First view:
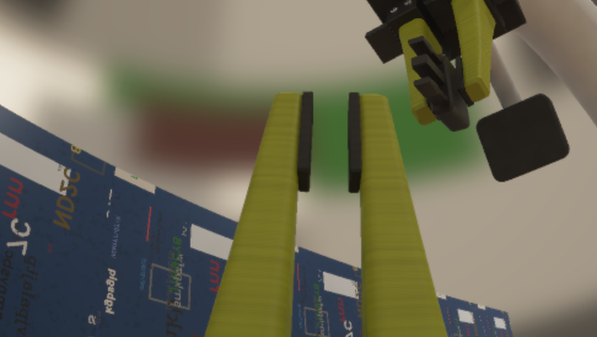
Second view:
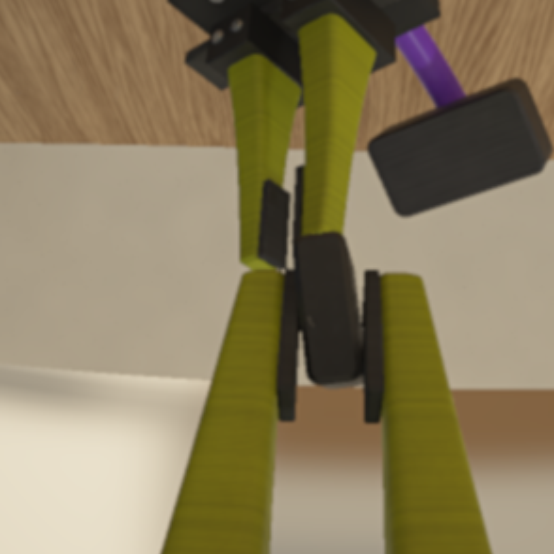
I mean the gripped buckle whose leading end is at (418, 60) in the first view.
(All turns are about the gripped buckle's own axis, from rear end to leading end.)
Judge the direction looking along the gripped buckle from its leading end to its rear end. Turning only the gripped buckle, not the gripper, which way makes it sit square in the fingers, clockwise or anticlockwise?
Anticlockwise

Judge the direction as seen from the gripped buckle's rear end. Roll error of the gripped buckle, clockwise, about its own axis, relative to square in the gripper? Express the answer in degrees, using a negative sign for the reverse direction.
-8
